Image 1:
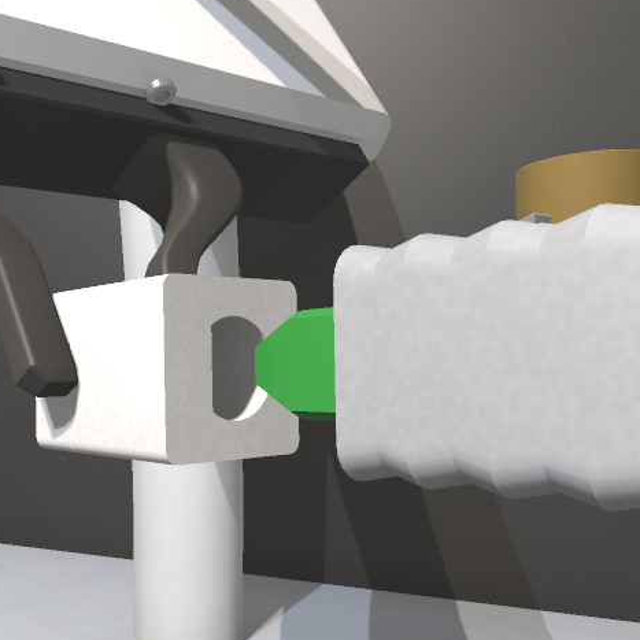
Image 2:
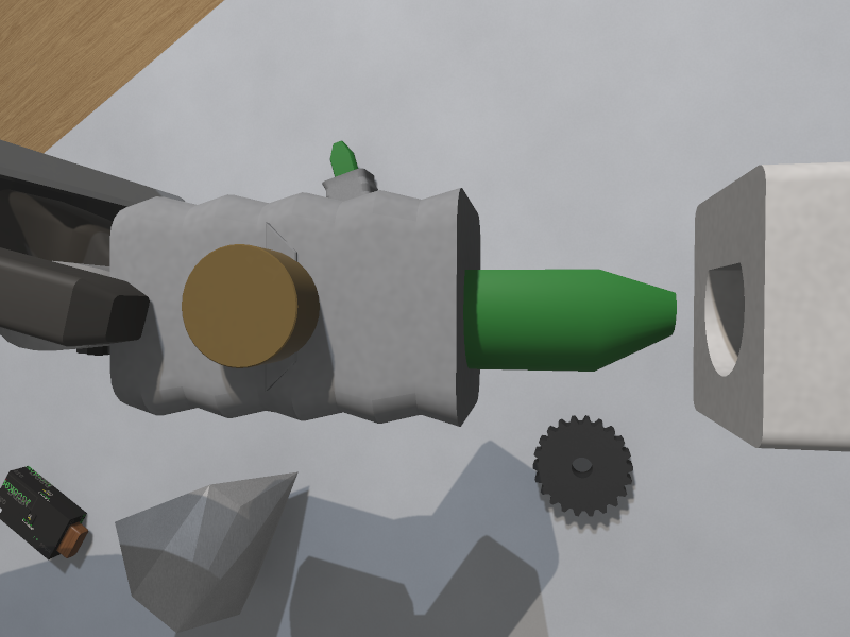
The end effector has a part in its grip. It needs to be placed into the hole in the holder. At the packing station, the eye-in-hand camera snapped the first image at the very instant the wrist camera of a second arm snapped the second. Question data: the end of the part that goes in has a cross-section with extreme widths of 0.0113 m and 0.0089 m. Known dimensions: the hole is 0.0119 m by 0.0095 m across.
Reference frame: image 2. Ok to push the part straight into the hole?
Yes. It's lined up and straight, so guide it straight in.
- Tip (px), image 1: (263, 365)
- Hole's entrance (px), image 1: (235, 368)
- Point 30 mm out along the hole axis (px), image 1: (490, 363)
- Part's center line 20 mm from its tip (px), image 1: (429, 361)
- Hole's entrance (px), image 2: (722, 307)
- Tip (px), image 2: (670, 308)
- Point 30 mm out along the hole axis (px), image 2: (385, 306)
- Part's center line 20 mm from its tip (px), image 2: (444, 307)
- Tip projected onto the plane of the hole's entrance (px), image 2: (723, 308)
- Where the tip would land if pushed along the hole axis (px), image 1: (236, 366)
